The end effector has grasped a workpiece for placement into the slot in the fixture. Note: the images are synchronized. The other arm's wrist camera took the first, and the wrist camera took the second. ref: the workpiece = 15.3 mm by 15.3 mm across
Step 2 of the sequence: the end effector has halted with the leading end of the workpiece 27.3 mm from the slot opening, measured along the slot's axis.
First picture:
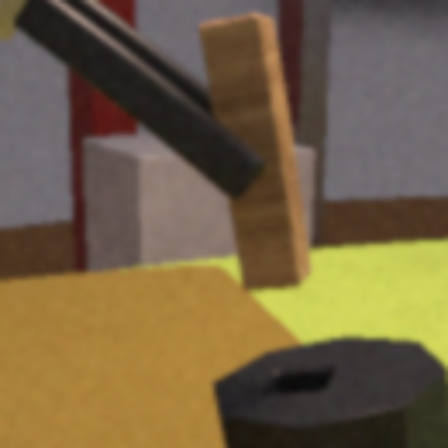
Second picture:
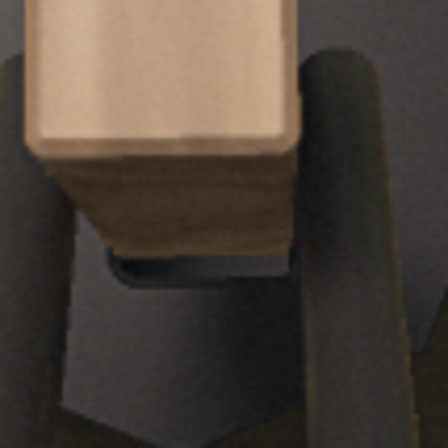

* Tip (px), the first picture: (278, 283)
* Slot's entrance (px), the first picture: (297, 380)
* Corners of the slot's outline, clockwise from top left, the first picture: (275, 370), (334, 366), (322, 390), (258, 394)
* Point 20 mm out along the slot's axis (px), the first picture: (285, 309)
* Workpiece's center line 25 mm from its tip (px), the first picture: (263, 188)
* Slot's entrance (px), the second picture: (206, 187)
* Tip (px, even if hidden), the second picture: (200, 166)
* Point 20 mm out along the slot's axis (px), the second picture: (202, 167)
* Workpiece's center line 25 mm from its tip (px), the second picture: (189, 125)
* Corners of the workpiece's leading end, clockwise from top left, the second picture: (120, 89), (278, 86), (281, 245), (121, 247)
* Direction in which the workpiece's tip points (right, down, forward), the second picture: [0.04, 0.17, 0.99]
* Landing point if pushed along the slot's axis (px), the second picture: (205, 194)
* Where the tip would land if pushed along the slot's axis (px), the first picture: (295, 380)
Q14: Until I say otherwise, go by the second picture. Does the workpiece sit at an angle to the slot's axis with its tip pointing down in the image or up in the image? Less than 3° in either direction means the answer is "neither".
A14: neither
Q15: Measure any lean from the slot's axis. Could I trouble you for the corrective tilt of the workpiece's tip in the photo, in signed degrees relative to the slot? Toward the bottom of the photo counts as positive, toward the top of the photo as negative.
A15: -1.5°
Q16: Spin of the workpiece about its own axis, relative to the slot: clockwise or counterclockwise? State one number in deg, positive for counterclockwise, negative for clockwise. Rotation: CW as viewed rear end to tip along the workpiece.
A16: 0.0
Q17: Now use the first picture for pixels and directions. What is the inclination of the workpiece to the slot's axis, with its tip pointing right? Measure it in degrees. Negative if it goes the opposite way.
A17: -1.7
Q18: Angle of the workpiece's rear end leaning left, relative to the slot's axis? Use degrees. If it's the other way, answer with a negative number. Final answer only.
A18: -1.7
